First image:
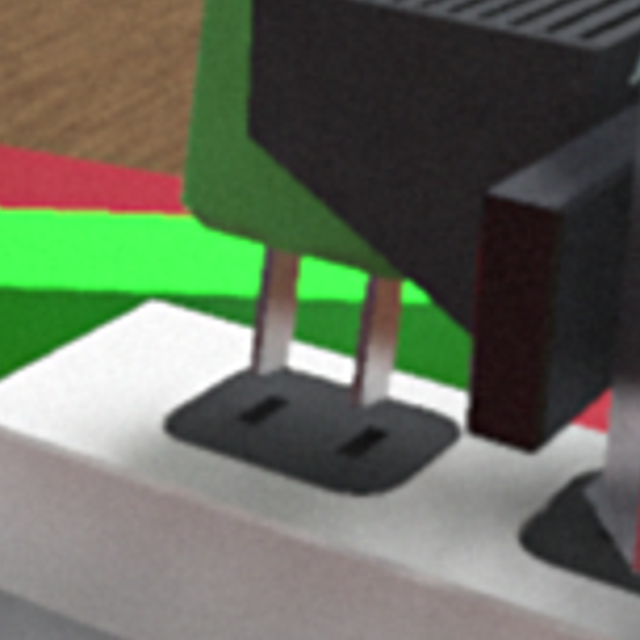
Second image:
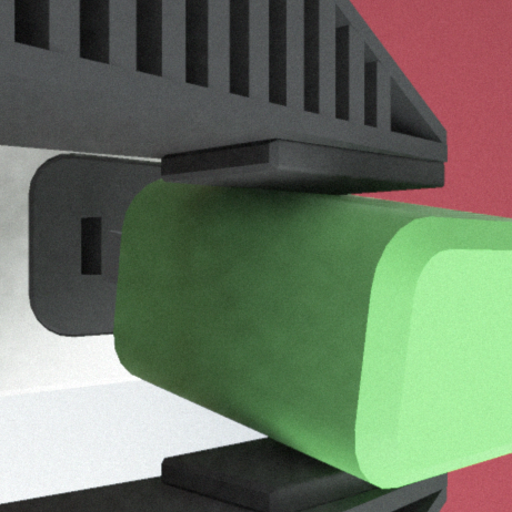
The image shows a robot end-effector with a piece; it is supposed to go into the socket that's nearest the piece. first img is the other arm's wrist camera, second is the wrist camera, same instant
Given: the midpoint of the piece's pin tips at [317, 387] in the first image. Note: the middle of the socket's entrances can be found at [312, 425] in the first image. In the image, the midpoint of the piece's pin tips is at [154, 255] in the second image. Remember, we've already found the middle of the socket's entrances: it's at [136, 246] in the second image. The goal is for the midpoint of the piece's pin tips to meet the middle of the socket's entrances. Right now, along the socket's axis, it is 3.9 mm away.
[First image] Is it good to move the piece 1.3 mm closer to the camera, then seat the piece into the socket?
Not yet. Tilt the piece's rear end 4.7° left and 7.6° closer to the camera, pivoting on its tip. Then make that move, and guide it straight in.
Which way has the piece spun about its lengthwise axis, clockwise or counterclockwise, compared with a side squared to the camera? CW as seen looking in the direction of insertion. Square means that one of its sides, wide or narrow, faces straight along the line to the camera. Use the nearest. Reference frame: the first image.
Clockwise
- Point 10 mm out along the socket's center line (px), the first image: [316, 339]
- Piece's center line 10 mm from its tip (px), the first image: [329, 297]
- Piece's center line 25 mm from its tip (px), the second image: [277, 289]
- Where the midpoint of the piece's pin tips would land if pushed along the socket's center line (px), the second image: [138, 255]
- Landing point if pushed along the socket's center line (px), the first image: [315, 420]
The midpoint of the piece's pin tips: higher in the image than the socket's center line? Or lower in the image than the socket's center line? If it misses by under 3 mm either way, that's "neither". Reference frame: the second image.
neither
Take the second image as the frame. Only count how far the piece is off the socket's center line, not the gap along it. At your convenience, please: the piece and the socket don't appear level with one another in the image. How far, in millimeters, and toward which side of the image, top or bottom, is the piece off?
Toward the bottom, 1.3 mm
